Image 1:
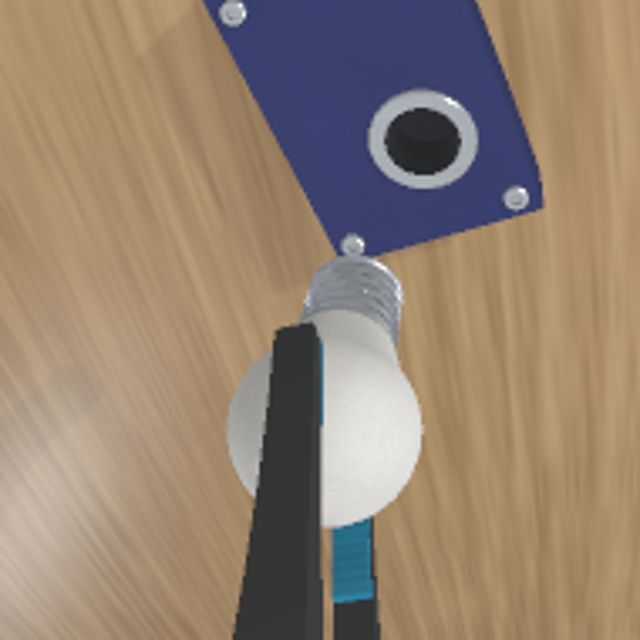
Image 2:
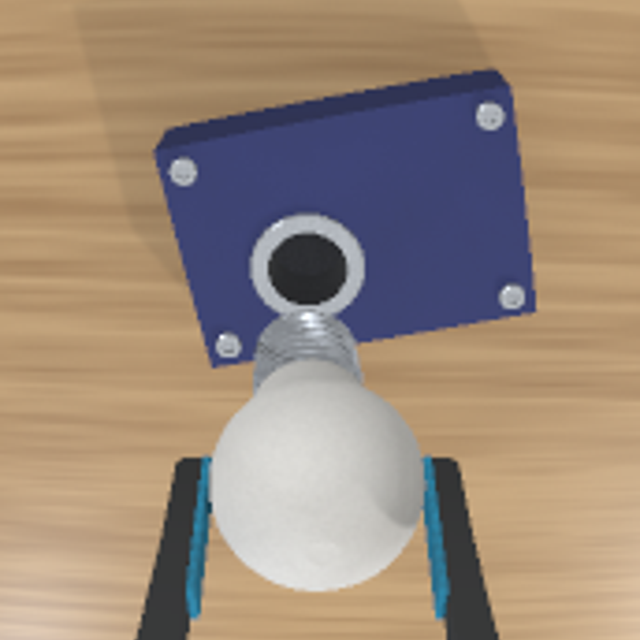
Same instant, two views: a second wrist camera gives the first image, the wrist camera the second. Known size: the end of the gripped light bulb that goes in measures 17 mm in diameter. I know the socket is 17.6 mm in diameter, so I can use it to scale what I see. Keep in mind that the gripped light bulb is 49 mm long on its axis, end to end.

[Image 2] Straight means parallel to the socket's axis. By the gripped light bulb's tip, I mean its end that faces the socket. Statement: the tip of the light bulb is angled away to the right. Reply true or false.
false
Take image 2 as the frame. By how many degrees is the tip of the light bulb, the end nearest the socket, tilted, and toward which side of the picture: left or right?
3° to the left
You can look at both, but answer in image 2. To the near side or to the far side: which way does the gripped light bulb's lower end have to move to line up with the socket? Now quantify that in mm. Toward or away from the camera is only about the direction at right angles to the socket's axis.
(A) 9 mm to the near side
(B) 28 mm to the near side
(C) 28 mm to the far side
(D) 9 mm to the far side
D
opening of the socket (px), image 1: [422, 142]
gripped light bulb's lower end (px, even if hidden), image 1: [356, 292]
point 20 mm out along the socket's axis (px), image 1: [417, 187]
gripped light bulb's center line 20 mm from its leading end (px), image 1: [340, 364]
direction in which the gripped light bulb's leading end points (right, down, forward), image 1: [0.16, -0.53, 0.83]
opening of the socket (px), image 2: [307, 269]
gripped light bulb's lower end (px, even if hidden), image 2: [305, 354]
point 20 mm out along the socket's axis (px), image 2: [306, 309]
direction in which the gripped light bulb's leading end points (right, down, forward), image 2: [-0.06, -0.42, 0.90]
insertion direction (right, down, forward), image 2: [0.00, -0.42, 0.91]
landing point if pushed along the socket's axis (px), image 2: [308, 233]
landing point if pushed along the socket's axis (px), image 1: [385, 147]
